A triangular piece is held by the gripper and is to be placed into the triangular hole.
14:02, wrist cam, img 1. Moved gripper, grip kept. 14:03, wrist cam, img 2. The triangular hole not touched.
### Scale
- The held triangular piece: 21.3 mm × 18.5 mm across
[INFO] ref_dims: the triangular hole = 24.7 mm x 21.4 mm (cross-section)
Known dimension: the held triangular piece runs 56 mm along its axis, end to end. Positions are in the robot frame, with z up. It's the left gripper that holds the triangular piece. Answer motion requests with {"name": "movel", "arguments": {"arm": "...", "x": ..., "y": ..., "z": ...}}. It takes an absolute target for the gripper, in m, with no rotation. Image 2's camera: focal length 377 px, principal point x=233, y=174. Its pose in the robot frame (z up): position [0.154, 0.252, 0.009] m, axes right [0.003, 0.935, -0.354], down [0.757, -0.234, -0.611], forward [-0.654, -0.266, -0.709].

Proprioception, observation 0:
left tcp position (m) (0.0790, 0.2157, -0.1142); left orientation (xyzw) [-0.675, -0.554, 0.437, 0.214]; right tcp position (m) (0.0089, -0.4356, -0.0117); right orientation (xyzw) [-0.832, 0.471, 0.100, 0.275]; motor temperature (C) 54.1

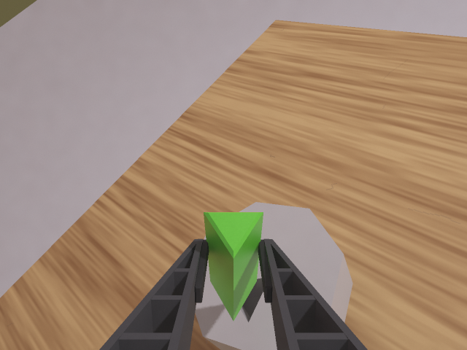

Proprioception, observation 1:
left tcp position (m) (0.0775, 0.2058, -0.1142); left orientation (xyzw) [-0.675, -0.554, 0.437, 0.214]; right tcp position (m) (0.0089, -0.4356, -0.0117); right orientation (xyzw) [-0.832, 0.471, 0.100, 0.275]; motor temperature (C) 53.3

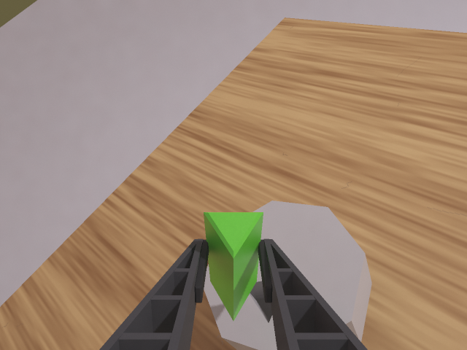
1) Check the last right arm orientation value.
[-0.832, 0.471, 0.100, 0.275]
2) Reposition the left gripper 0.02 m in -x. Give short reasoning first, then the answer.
Now at (0.0775, 0.2058, -0.1142)
Move by (-0.0200, 0.0000, 0.0000)
x: 0.0775 - 0.0200 = 0.0575
y: 0.2058 + 0.0000 = 0.2058
z: -0.1142 + 0.0000 = -0.1142
Answer: {"name": "movel", "arguments": {"arm": "left", "x": 0.0575, "y": 0.2058, "z": -0.1142}}
